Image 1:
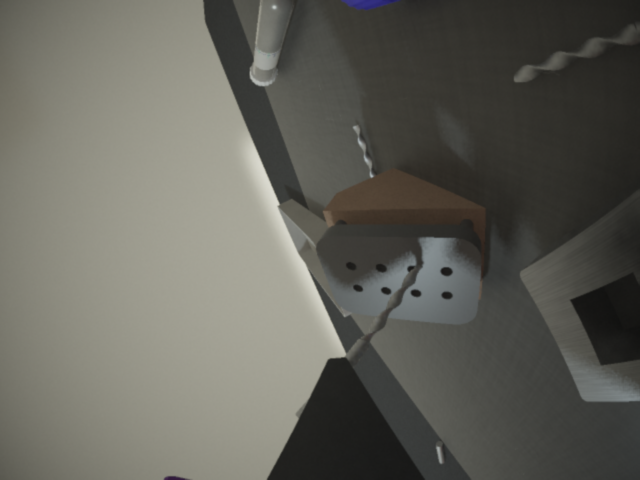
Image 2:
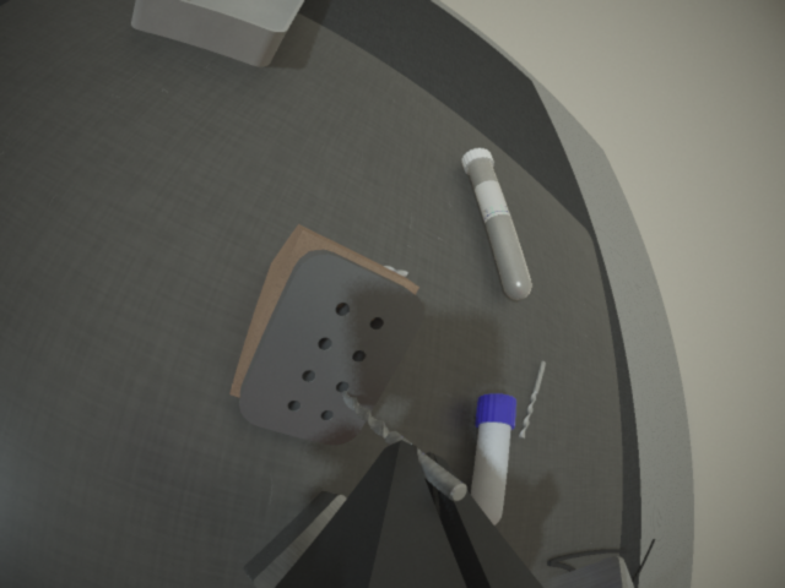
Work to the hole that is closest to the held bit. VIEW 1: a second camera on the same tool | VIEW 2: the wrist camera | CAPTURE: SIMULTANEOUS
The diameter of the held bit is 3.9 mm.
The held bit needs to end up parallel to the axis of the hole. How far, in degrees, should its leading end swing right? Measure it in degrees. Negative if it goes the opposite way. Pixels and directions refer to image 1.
-15
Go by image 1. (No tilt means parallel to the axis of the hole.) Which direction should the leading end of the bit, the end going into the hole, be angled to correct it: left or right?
left
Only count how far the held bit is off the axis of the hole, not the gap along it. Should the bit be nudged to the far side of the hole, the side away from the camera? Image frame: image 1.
Yes
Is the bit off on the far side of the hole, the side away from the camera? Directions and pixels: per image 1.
No
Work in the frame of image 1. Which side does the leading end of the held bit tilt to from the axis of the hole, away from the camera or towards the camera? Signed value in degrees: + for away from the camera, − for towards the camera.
-5
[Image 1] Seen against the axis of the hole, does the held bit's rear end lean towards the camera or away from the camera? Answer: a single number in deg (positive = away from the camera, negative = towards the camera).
+5
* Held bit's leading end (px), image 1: (418, 267)
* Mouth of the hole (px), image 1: (413, 270)
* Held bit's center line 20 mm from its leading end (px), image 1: (389, 308)
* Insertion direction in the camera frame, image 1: [0.41, -0.60, 0.68]
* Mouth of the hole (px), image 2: (342, 387)
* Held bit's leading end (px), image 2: (345, 395)
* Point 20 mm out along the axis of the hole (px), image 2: (358, 424)
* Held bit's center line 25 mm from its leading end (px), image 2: (376, 424)
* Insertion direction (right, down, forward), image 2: [-0.34, -0.30, 0.89]
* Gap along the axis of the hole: 0.6 mm
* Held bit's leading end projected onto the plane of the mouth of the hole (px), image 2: (344, 394)
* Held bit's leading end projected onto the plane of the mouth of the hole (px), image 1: (419, 265)
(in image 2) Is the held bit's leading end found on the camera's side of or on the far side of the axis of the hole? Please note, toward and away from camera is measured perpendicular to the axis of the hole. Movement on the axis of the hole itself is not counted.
Far side
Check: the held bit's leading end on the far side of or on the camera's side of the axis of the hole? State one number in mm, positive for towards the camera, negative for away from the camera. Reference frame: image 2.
-3.1
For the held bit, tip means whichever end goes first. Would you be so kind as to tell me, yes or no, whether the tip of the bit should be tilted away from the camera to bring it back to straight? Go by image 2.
No
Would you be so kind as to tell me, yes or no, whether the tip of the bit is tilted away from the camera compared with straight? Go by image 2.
Yes
